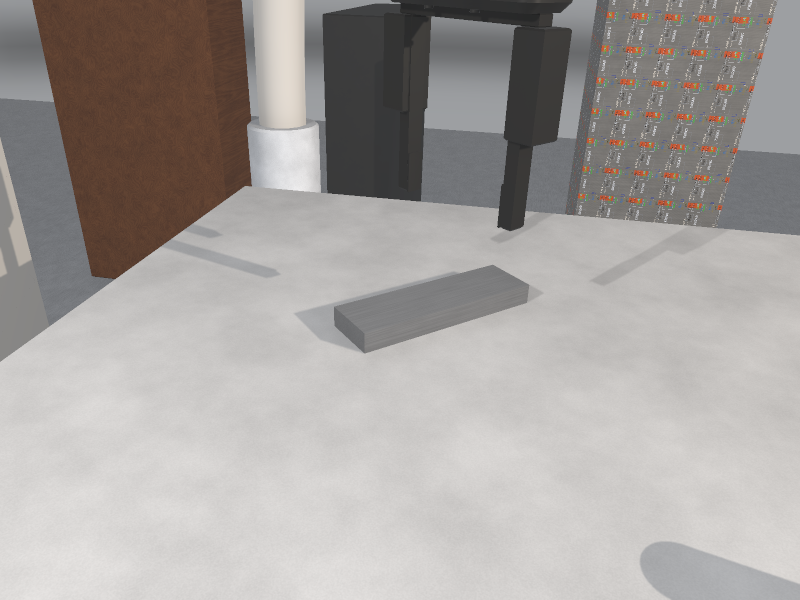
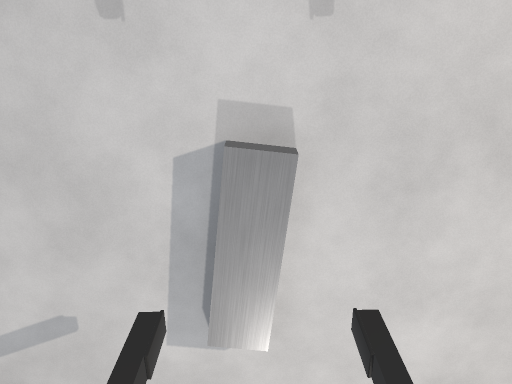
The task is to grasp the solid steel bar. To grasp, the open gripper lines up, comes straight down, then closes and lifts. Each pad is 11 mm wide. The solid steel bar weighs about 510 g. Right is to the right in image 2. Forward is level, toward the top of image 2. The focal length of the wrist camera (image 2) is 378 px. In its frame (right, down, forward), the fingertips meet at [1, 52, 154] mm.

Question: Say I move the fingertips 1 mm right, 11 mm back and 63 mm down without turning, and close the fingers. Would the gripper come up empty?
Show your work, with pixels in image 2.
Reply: Open fingertips: [193, 261] and [326, 260]
Their height above the table: 10 mm
Way in: clear.
The fingers overlap it by 4 mm from their tips.
Width at the pads: 38 mm
Once gripped, the pads press on it about 5° from head-on.
Weight: about 510 g
Center of mass: [248, 253], 3 mm horizontally from the middle of where it's gripped
The pads can hold that.
Answer: No.
